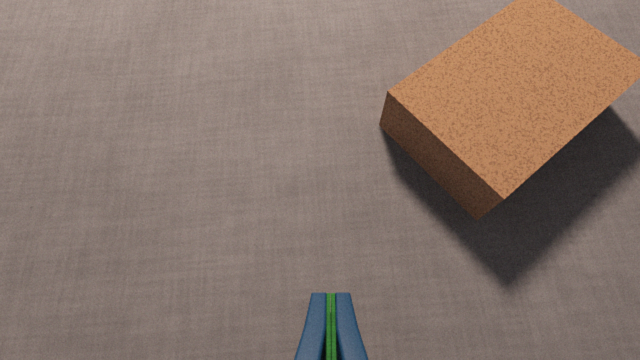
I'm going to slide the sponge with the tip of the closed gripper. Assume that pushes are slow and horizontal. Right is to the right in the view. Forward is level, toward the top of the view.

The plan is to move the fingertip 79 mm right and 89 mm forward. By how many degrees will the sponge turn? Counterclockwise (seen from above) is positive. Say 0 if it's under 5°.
0

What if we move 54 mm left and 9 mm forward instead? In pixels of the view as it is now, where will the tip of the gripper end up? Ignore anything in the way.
(198, 283)

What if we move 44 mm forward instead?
(329, 204)

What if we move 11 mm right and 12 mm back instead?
(359, 340)
